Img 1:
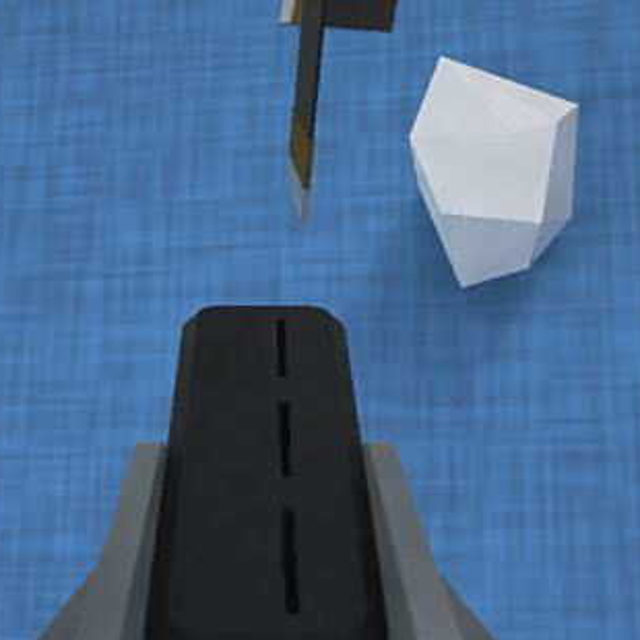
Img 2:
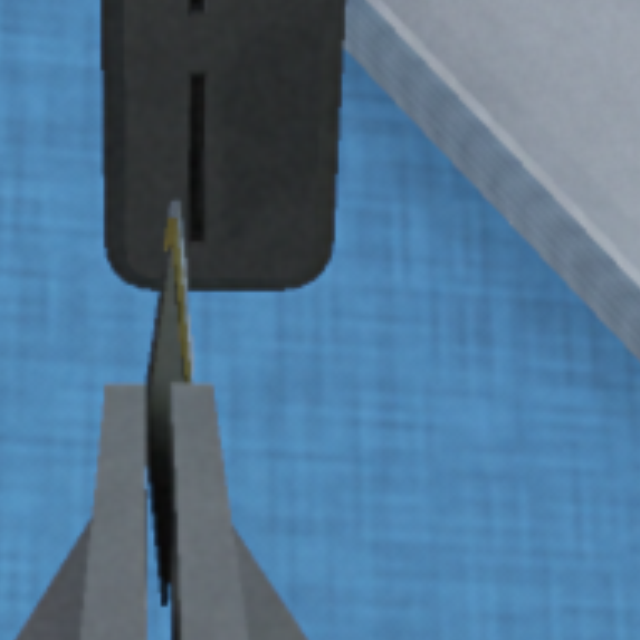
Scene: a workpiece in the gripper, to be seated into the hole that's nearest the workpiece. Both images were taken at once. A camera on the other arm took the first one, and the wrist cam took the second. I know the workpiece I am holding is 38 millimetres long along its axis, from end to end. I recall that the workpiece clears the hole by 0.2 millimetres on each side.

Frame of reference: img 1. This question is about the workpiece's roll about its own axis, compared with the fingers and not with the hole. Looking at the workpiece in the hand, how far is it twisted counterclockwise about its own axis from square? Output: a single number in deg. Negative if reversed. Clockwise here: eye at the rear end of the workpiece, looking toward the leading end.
5

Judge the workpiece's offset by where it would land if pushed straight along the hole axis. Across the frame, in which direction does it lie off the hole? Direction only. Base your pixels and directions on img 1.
right

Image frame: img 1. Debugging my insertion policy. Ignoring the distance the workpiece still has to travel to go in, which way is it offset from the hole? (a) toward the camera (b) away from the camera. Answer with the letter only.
b

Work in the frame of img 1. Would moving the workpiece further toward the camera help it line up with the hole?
Yes

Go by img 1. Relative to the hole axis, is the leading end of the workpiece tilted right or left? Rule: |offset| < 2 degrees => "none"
Left

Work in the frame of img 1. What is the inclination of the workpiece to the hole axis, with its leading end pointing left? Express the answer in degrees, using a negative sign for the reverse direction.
4

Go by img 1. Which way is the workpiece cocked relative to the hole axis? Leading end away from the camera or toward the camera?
Toward

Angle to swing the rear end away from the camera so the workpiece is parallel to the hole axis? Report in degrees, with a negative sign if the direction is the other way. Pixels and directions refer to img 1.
-3

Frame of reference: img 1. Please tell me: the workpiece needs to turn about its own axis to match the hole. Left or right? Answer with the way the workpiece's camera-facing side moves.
Left
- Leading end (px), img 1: (295, 202)
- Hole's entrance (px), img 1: (282, 345)
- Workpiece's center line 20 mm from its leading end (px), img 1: (311, 34)
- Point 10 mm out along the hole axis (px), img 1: (283, 274)
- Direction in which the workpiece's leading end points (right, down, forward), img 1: [-0.08, 0.84, 0.53]
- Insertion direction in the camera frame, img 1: [-0.01, 0.81, 0.58]
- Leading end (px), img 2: (183, 284)
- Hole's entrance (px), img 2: (196, 161)
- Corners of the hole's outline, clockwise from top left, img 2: (190, 75), (204, 76), (202, 242), (189, 242)
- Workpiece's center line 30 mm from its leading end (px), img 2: (161, 456)
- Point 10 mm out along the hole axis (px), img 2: (199, 195)
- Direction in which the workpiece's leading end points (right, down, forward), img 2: [0.04, -0.51, 0.86]
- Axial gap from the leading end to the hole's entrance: 17.2 mm
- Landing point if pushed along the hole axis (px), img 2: (179, 218)
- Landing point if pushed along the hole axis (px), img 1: (293, 325)
